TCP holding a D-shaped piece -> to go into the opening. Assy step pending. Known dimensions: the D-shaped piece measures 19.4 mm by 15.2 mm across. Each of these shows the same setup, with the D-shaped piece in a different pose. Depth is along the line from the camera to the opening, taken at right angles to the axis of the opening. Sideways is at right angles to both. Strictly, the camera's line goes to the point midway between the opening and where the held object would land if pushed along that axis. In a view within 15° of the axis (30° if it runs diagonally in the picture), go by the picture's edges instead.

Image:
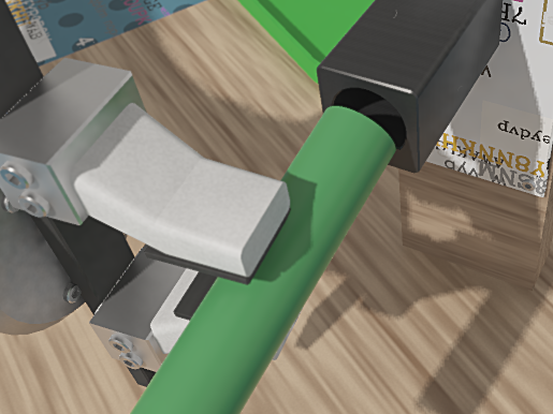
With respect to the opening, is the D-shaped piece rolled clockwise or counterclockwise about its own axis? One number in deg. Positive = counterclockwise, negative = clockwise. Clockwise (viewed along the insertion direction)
2
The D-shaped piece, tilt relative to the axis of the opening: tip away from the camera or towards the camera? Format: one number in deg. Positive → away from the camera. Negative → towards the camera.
-16
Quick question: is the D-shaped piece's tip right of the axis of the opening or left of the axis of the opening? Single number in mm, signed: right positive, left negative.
-0.2

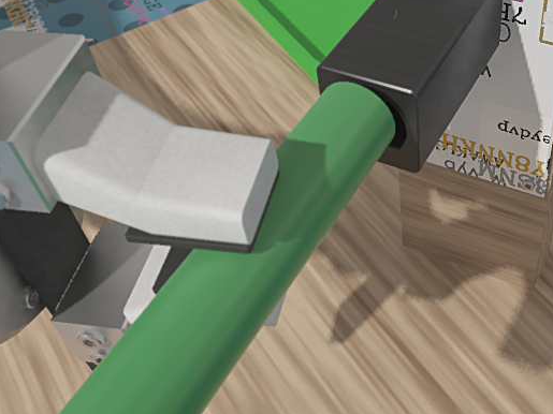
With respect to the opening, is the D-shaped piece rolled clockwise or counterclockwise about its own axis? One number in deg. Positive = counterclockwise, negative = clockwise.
0
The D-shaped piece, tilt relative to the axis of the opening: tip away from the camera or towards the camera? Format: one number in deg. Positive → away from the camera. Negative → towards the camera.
0
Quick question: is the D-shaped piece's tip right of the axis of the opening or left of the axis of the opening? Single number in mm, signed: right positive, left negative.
-2.9

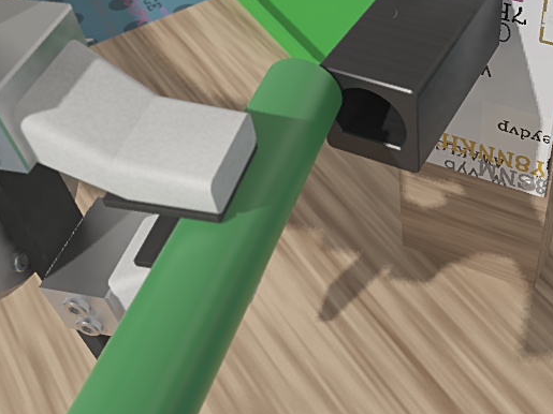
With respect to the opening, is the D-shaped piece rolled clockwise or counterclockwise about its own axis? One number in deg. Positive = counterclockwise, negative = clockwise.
18
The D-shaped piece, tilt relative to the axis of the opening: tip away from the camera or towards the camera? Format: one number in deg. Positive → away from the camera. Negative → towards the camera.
7
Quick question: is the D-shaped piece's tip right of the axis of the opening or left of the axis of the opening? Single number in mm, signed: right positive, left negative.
-16.8
